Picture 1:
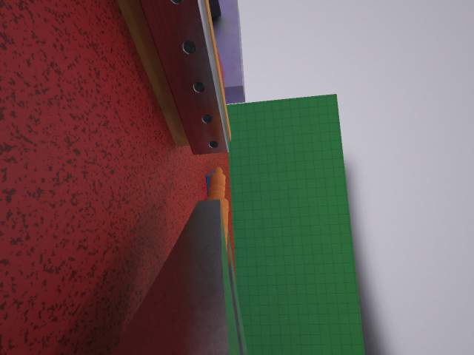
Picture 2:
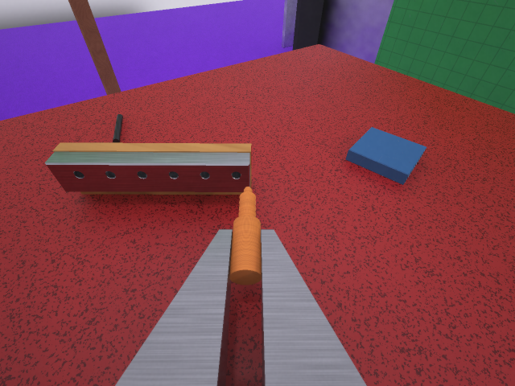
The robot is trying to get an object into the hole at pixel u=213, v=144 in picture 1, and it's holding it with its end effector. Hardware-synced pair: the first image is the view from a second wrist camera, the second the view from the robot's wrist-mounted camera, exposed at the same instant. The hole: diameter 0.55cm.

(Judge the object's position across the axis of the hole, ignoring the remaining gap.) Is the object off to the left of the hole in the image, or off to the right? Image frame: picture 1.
It's off to the right.

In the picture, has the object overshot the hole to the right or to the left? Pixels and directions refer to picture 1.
It has overshot to the right.

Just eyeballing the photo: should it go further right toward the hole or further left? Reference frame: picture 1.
It should go further left.

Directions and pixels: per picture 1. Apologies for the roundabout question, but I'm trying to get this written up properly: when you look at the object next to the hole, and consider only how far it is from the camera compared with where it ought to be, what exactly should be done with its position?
Move it closer to the camera
